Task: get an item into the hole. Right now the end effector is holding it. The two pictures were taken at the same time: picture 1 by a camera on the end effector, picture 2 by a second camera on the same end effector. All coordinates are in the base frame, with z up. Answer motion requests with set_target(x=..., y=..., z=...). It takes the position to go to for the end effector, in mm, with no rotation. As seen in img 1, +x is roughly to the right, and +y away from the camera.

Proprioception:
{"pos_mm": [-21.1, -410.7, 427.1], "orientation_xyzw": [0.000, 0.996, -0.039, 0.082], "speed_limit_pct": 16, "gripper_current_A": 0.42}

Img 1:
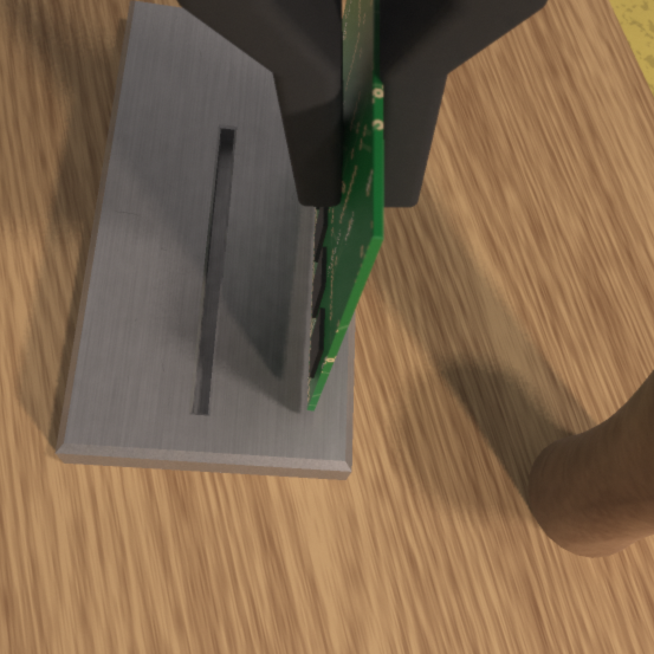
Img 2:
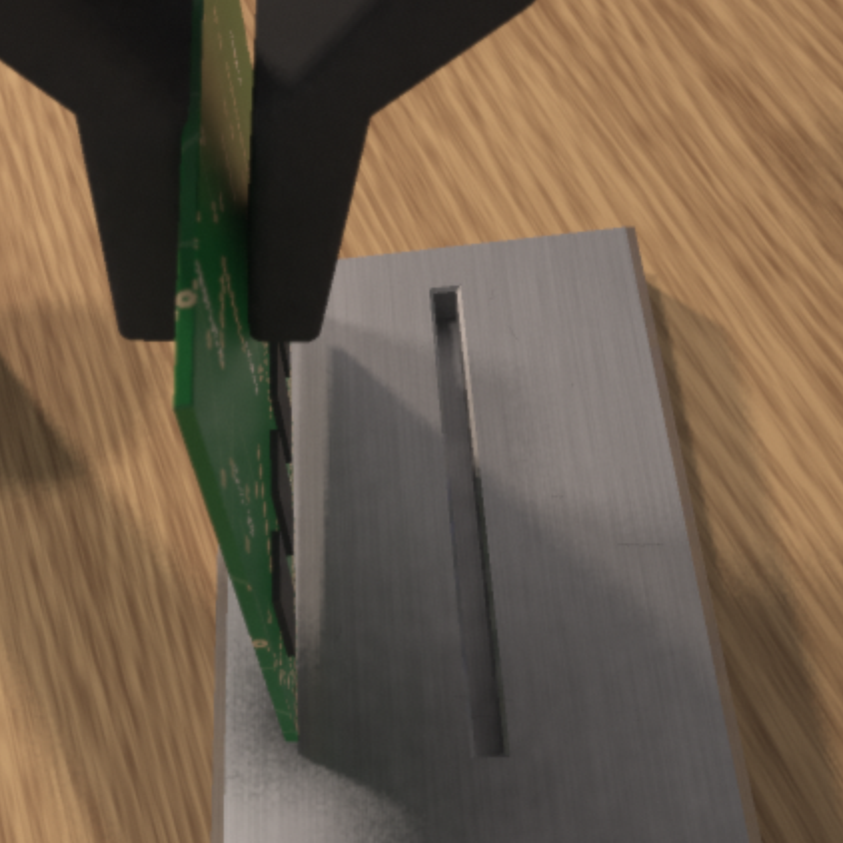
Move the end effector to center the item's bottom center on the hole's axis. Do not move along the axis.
set_target(x=-45.0, y=-410.2, z=427.1)
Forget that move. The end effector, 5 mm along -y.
set_target(x=-21.1, y=-415.7, z=427.1)
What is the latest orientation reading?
[0.000, 0.996, -0.039, 0.082]
